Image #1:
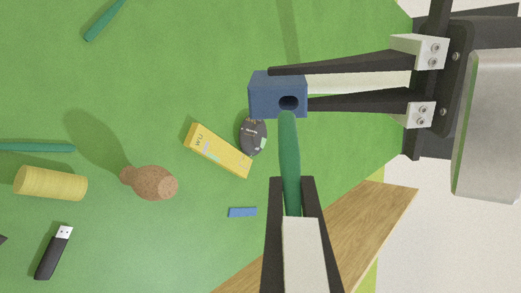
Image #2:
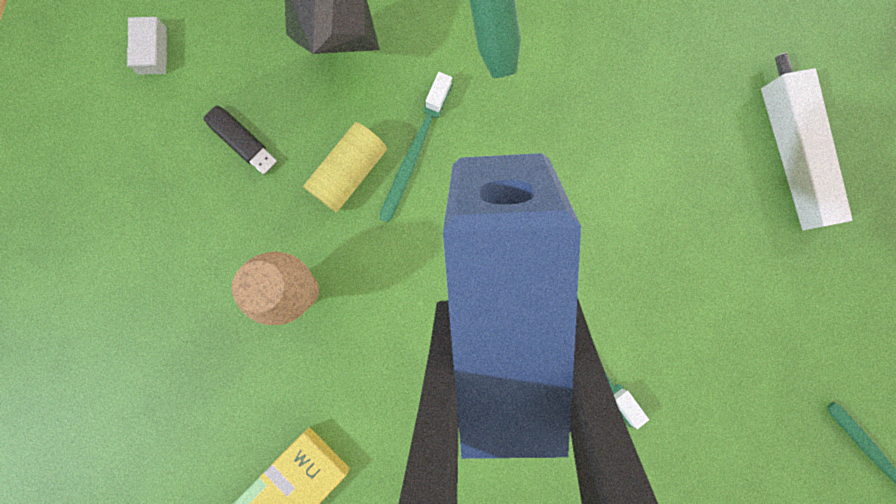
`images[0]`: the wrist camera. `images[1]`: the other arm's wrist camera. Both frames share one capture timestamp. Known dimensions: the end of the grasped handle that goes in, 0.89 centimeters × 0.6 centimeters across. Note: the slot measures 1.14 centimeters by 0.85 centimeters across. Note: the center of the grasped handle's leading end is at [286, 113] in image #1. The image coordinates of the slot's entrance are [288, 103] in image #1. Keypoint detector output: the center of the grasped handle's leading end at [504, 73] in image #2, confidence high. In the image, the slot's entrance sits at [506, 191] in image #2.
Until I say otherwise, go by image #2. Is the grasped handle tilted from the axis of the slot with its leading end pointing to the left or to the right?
right
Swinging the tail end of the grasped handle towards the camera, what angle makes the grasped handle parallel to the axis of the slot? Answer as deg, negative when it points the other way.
-1
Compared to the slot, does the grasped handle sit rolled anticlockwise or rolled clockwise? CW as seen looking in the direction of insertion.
clockwise
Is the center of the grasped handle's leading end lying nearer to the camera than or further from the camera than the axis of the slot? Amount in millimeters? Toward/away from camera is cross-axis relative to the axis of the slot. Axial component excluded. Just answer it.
further, 1.6 mm
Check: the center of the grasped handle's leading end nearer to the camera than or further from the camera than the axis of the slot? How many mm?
further, 1.6 mm
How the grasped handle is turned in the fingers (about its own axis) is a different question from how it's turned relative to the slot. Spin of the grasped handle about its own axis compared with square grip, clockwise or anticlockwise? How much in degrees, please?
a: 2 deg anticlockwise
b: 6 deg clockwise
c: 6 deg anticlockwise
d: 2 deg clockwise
b
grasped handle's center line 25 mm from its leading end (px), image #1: [288, 140]
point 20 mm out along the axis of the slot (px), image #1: [289, 115]
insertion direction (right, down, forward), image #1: [0.06, -0.44, 0.89]
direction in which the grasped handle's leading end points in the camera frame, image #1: [0.03, -0.57, 0.82]
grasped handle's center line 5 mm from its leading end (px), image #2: [498, 37]
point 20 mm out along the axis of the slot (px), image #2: [504, 55]
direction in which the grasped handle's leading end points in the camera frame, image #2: [0.21, 0.87, 0.45]
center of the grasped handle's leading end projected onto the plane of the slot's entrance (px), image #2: [506, 188]
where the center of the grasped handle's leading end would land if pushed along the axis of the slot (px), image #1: [285, 103]
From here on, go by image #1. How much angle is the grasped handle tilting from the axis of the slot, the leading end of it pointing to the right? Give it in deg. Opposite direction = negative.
0
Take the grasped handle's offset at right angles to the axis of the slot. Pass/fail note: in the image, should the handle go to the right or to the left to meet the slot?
To the right
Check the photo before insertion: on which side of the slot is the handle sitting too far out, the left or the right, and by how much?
The left, 1.6 mm
